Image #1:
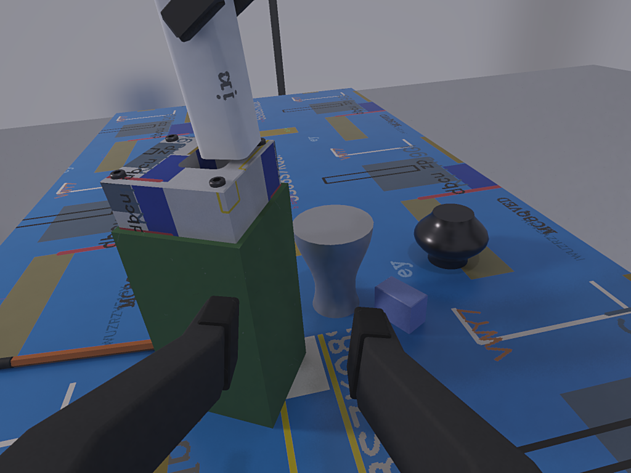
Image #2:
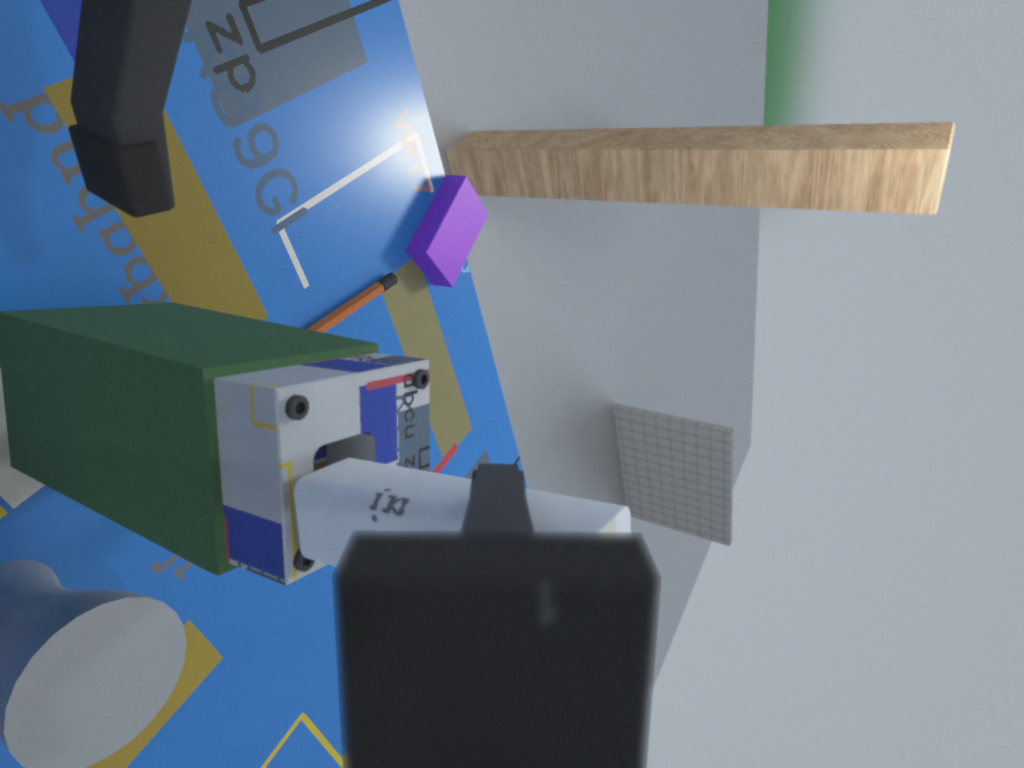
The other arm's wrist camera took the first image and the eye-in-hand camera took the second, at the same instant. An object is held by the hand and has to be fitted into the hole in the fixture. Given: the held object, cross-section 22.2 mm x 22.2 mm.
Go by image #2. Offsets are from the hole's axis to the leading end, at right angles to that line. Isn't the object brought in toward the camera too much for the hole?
Yes
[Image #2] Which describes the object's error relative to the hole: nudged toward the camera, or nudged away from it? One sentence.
It's nudged toward the camera.
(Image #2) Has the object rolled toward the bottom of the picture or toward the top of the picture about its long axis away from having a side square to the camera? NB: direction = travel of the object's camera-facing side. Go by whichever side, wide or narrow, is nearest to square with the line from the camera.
down
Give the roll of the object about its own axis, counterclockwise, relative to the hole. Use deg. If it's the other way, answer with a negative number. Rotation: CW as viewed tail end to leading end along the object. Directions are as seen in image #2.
3
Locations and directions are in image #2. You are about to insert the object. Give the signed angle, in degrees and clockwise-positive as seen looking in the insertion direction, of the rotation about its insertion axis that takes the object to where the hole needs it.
+3°
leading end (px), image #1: (231, 148)
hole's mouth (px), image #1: (210, 157)
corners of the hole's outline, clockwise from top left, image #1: (174, 166), (201, 146), (244, 148), (221, 170)
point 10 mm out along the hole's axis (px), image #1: (205, 135)
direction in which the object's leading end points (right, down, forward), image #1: [0.11, 0.80, 0.60]
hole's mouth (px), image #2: (346, 478)
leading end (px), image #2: (330, 506)
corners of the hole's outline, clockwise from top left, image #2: (312, 448), (374, 429), (376, 504), (316, 531)
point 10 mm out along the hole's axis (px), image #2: (373, 485)
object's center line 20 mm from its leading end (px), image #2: (387, 519)
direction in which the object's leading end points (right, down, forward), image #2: [-0.85, -0.07, 0.52]
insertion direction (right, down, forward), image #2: [-0.85, -0.11, 0.52]
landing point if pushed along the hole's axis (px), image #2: (323, 504)
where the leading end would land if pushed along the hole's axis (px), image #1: (233, 153)
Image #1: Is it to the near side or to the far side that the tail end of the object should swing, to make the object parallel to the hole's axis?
far side
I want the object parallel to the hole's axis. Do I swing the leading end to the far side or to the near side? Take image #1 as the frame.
near side
